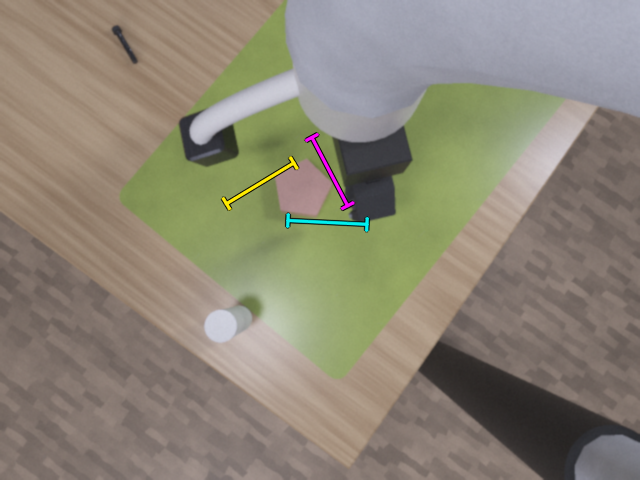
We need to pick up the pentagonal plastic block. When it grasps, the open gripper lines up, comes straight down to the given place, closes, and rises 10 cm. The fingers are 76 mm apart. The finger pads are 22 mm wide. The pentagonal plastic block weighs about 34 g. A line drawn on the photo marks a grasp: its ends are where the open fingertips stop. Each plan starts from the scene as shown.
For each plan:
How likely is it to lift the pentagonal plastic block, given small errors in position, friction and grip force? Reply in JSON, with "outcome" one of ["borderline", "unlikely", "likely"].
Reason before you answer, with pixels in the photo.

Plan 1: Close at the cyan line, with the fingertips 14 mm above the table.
Open fingertips: (287, 220) and (366, 224)
Way in: a finger hits the pentagonal plastic block at (287, 209).
Answer: {"outcome": "unlikely"}

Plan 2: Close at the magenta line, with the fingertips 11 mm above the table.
Open fingertips: (311, 137) and (347, 205)
Way in: clear.
The fingers overlap it by 7 mm from their tips.
They only catch its edge, so the first finger pushes it aside.
Answer: {"outcome": "unlikely"}
